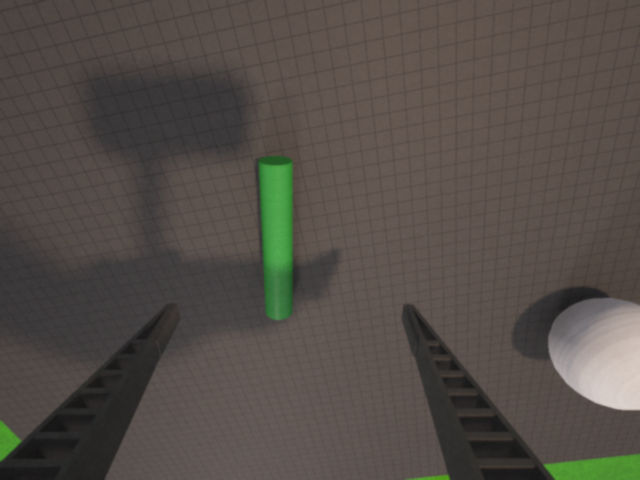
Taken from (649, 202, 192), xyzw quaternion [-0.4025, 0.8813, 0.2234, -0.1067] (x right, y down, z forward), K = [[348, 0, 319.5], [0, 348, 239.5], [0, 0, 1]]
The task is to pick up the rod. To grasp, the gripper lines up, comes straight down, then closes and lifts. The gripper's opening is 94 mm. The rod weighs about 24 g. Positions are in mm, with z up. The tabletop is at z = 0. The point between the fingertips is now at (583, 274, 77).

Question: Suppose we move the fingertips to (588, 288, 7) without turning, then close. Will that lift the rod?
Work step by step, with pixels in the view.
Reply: Open fingertips: (198, 241) and (353, 242)
Their height above the table: 7 mm
Way in: clear.
The fingers overlap it by 11 mm from their tips.
Width at the pads: 17 mm
Once gripped, the pads press on it head-on.
Weight: about 24 g
Center of mass: (277, 244), 1 mm horizontally from the middle of where it's gripped
The pads can hold that.
Answer: Yes
